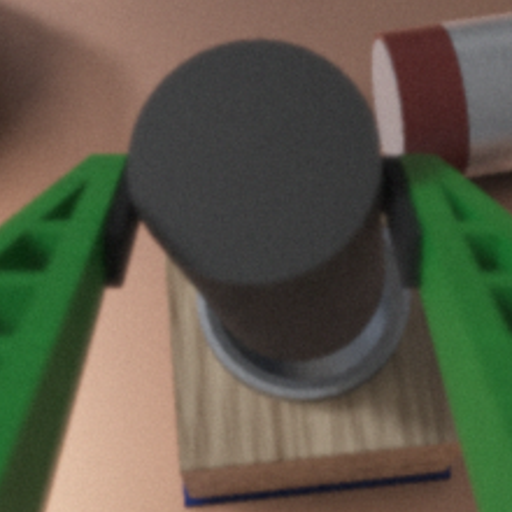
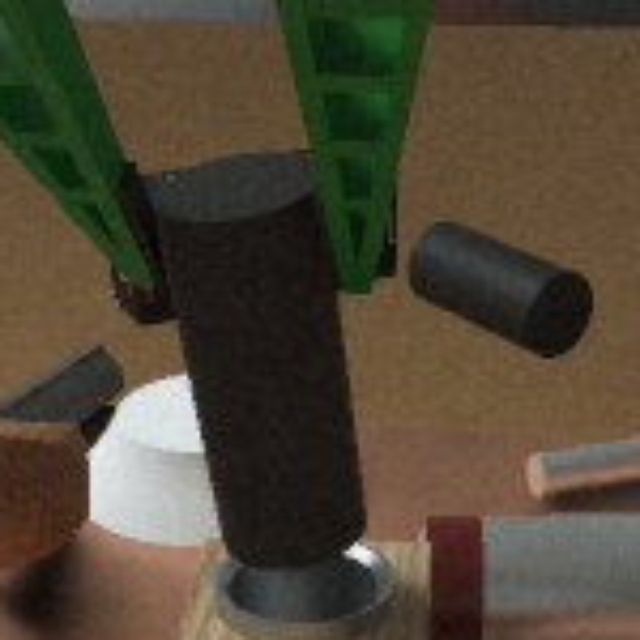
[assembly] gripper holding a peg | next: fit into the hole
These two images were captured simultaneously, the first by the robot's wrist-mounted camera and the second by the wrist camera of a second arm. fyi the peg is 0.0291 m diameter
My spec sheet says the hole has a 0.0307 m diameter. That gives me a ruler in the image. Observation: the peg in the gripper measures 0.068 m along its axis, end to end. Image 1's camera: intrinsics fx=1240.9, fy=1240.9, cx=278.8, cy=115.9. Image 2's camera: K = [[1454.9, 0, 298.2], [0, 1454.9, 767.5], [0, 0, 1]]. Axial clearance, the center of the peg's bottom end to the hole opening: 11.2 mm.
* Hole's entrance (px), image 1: (303, 290)
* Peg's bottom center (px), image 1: (297, 273)
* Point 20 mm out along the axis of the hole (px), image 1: (307, 254)
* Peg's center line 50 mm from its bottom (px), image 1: (268, 197)
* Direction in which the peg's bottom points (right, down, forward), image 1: [0.09, 0.31, 0.95]
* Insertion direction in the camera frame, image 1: [-0.01, 0.41, 0.91]
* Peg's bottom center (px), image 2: (294, 528)
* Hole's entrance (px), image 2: (303, 577)
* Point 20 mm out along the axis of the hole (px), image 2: (300, 487)
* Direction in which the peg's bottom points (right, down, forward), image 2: [0.14, 0.74, 0.66]
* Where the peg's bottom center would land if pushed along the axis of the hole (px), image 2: (296, 577)
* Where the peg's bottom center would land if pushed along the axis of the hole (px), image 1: (295, 292)
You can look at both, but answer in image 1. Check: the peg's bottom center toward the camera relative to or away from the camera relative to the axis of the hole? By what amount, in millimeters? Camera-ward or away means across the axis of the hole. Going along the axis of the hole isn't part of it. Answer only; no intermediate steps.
Toward, 0.5 mm
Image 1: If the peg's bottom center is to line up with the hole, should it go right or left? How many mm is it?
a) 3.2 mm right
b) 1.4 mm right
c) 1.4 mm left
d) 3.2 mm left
b
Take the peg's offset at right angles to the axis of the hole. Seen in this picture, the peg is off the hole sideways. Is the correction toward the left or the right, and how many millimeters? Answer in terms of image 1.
Toward the right, 1.4 mm
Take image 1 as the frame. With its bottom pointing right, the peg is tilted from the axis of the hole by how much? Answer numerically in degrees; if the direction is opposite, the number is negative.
5
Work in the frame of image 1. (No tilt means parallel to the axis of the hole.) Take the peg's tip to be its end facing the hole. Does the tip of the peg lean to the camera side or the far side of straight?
It leans to the far side, by 6°.
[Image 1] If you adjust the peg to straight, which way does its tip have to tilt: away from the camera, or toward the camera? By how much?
Toward the camera, 6 degrees
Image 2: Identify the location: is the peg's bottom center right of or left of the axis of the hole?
Left
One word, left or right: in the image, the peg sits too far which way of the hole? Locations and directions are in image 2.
left
